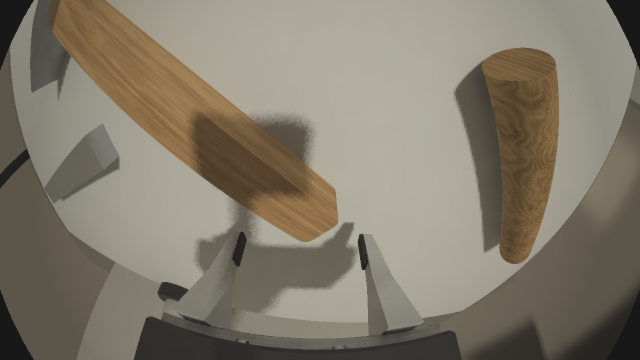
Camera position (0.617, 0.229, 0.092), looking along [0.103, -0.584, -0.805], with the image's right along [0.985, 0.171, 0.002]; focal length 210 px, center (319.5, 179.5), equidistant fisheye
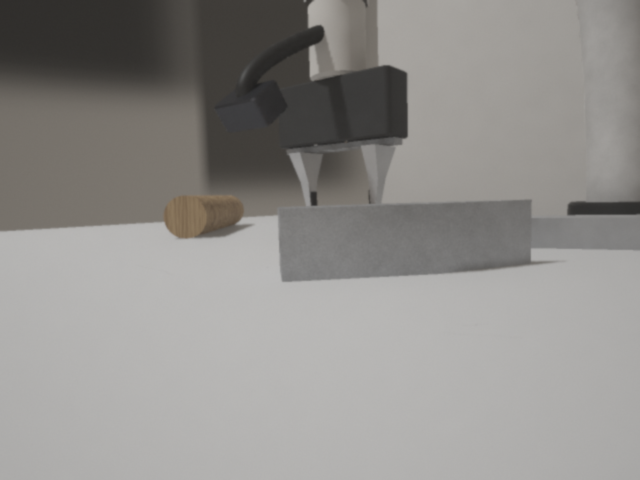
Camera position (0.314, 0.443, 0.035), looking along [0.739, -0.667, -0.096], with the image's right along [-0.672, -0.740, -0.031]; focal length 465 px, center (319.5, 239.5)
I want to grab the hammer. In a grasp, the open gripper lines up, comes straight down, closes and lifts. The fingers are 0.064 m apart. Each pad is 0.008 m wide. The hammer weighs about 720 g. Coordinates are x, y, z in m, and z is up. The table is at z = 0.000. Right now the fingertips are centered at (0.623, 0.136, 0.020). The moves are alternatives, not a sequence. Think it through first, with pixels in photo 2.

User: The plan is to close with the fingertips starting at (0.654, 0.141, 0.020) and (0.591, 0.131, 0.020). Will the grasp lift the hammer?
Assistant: Open fingertips: (315, 211) and (371, 210)
Their height above the table: 0.020 m
Way in: clear.
The fingers overlap it by 0.003 m from their tips.
They meet a corner or a slope.
That's too steep for friction to hold.
Answer: No.

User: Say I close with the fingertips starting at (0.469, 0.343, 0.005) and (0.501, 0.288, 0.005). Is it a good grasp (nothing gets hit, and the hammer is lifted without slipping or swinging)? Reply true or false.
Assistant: Open fingertips: (246, 273) and (301, 252)
Their height above the table: 0.005 m
Way in: clear.
The fingers overlap it by 0.025 m from their tips.
They meet a corner or a slope.
That's too steep for friction to hold.
Answer: false
